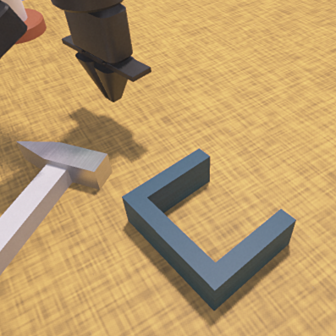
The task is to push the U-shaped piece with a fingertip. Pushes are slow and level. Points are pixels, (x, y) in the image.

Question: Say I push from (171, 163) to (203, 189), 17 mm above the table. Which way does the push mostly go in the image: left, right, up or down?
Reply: right

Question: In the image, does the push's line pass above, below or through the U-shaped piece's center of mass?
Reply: Above it

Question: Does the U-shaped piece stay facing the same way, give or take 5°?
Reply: No
